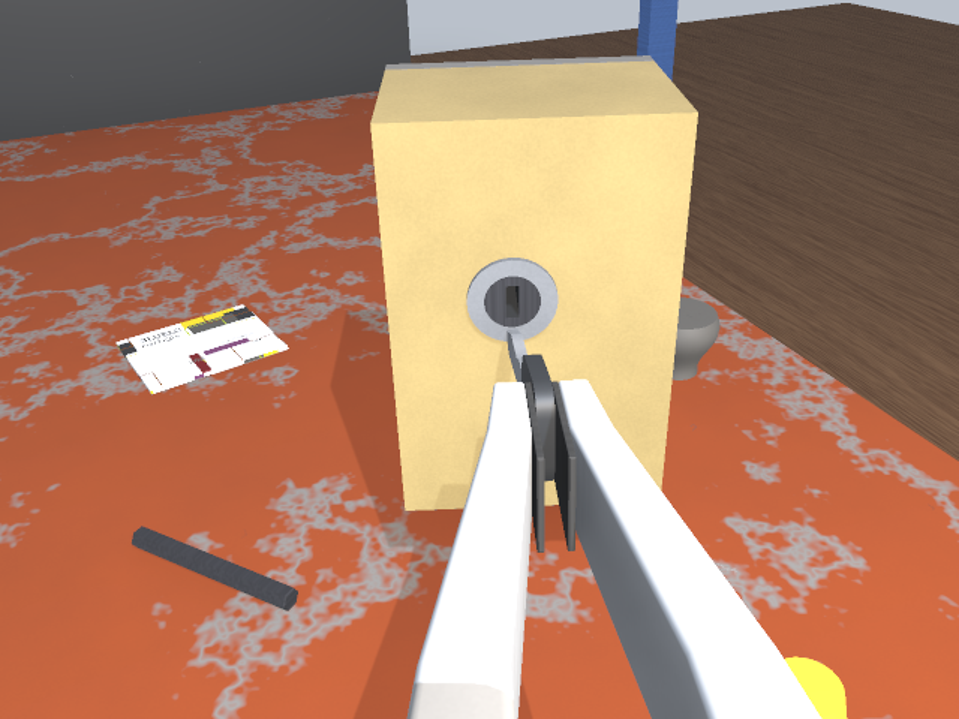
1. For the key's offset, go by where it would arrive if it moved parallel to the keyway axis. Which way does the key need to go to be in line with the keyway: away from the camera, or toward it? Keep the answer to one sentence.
It needs to go toward the camera.
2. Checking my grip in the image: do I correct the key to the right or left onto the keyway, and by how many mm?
Right, 1.0 mm
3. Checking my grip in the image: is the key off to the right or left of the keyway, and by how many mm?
Left, 1.0 mm
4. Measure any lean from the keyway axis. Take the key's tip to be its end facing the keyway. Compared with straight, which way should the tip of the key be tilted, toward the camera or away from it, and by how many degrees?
Toward the camera, 6°
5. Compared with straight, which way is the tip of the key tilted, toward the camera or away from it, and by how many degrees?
Away from the camera, 6°
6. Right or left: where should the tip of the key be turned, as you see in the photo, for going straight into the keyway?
right
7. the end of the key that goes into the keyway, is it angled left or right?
left
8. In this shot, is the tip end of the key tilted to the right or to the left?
It's tilted to the left.
